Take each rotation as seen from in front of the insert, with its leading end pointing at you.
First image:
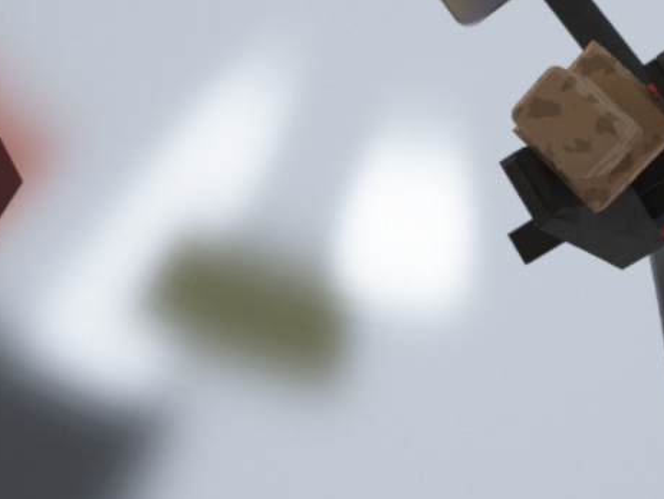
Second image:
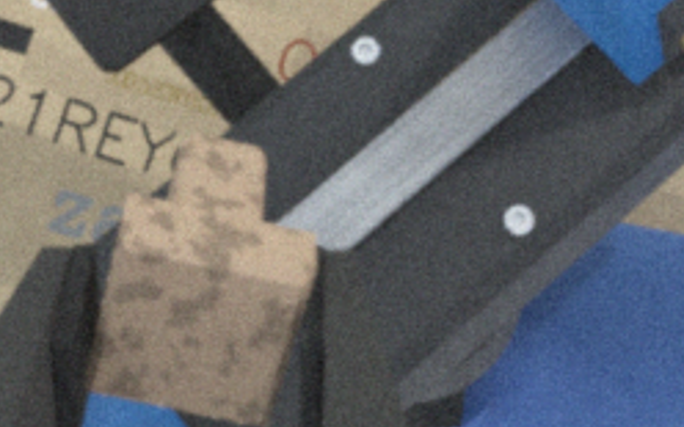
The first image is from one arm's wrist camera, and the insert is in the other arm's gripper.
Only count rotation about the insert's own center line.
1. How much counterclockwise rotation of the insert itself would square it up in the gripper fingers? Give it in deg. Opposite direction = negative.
-13.7

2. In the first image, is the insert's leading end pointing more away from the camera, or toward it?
toward

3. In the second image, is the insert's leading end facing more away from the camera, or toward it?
away

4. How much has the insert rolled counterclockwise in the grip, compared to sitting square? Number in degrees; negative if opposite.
13.7
